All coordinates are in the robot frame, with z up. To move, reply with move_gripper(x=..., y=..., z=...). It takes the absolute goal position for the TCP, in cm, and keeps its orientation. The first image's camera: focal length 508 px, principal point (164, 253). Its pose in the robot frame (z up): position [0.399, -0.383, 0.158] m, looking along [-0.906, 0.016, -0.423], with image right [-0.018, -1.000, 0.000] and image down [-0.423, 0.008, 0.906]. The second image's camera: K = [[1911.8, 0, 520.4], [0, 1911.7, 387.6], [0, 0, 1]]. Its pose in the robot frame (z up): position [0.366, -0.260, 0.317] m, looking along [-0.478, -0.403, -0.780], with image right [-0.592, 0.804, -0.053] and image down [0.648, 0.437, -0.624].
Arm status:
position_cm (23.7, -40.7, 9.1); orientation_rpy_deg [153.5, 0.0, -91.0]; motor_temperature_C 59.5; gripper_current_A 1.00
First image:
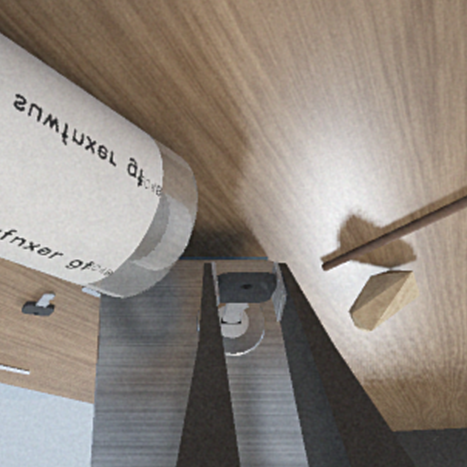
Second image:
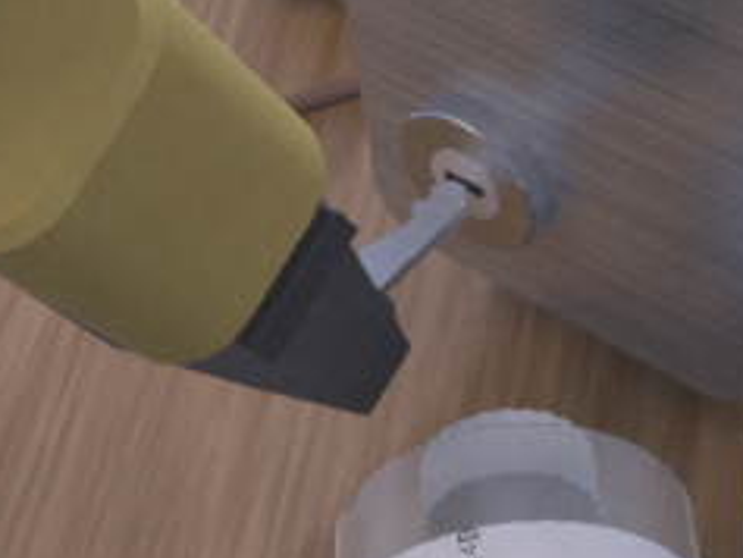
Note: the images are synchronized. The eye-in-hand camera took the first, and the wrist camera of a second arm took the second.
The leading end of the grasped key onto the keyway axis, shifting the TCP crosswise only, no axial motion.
move_gripper(x=23.7, y=-40.7, z=9.1)

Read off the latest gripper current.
1.00 A

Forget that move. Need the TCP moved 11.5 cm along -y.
move_gripper(x=23.7, y=-52.2, z=9.1)
